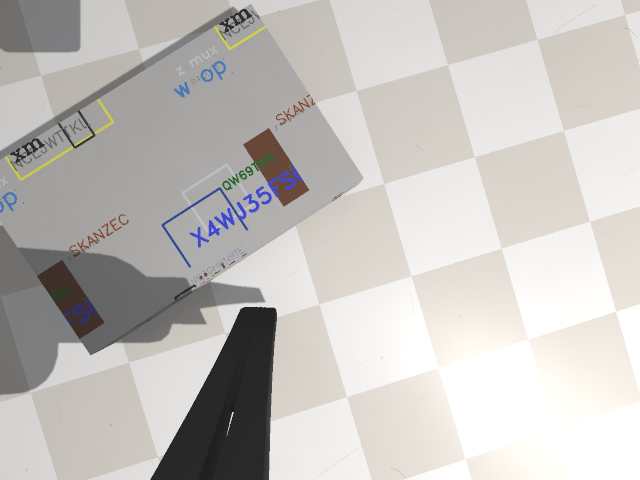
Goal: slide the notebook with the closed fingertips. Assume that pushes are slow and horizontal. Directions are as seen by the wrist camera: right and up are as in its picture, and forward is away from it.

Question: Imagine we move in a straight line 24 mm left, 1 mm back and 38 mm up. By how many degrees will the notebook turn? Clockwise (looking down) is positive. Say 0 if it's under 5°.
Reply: 0
